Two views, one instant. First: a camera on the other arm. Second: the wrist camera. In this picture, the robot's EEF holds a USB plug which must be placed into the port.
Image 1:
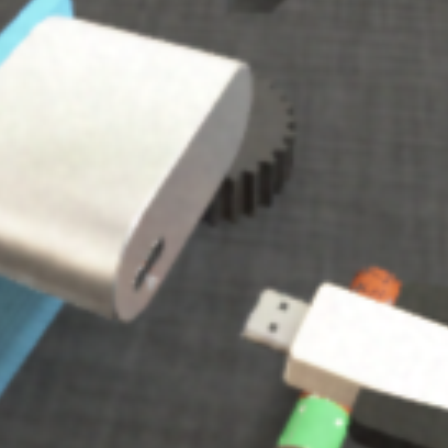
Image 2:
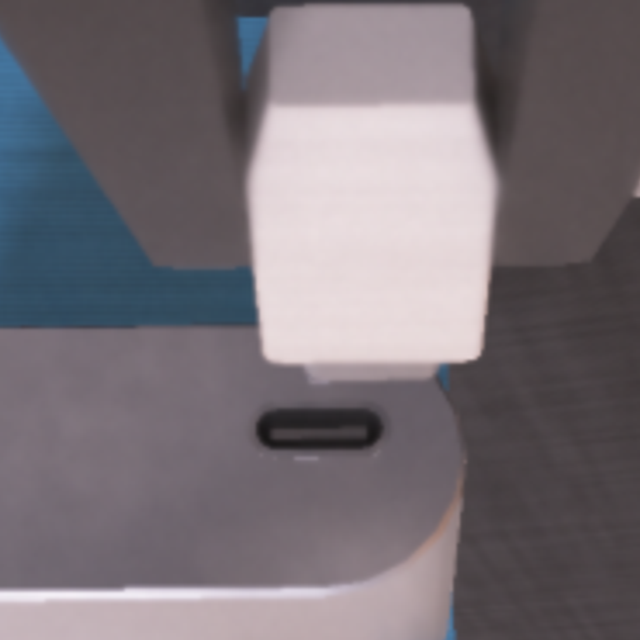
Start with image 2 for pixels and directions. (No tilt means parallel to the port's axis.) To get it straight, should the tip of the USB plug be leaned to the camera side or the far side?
Lean it 3.0° to the far side.
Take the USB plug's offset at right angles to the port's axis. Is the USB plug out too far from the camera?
No
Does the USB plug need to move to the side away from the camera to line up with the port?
Yes
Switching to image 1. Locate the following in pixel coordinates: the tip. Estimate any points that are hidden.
(253, 313)
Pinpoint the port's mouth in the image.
(149, 263)
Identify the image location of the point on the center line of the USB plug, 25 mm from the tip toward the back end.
(431, 380)
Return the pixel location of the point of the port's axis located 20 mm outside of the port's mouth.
(281, 310)
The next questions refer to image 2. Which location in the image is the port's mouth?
(319, 429)
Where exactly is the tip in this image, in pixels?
(372, 363)
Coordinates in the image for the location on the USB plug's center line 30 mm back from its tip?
(371, 78)
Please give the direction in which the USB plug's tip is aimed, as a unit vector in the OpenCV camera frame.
[-0.01, 0.38, 0.93]
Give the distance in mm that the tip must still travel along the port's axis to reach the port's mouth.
17.4 mm
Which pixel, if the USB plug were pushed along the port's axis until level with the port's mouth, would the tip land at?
(373, 465)
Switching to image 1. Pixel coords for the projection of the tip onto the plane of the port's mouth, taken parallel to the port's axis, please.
(136, 270)
